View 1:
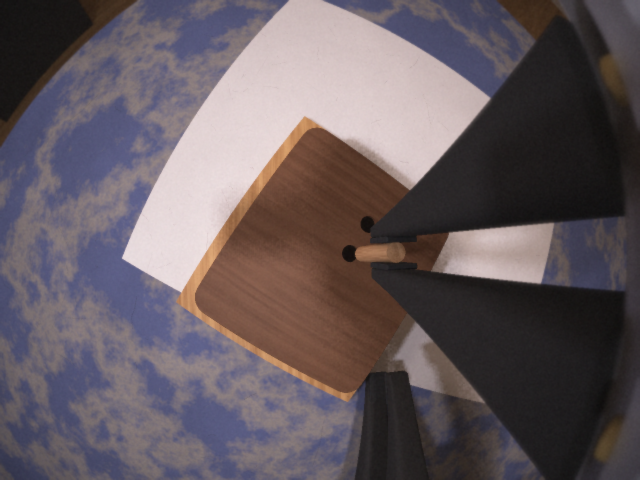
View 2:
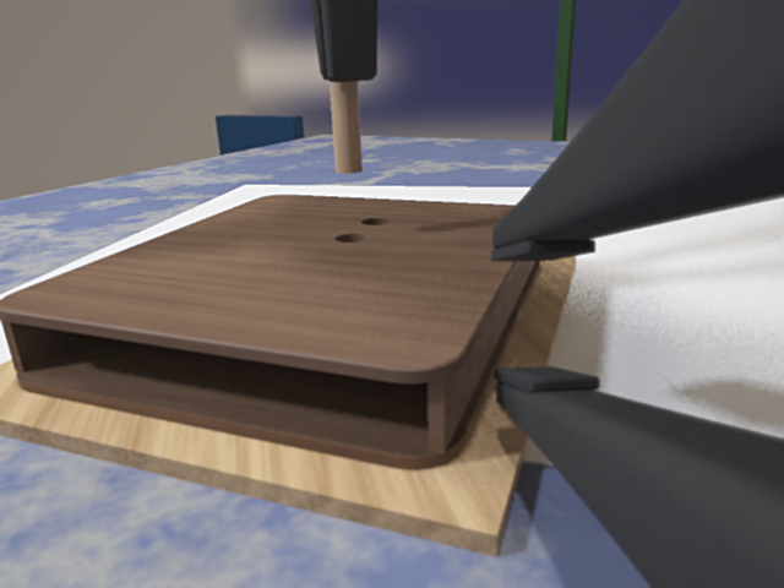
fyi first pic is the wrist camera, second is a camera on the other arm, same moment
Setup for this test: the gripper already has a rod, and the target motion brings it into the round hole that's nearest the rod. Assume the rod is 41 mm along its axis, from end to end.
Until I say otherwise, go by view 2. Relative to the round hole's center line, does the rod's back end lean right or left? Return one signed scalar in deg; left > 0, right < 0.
0
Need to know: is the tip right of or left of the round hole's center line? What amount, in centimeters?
Right, 0.1 cm
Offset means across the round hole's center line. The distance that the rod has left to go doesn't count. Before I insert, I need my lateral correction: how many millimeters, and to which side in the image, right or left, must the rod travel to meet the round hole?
1 mm, left
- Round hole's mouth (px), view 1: [350, 253]
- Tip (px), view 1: [362, 253]
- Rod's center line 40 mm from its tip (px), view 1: [395, 252]
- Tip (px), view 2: [349, 171]
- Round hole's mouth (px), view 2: [350, 237]
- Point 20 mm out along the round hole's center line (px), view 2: [347, 172]
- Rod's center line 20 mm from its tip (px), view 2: [344, 100]
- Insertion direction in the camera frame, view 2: [0.03, 0.93, 0.36]
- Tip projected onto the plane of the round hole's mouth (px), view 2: [353, 238]
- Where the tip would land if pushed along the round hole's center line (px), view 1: [351, 254]
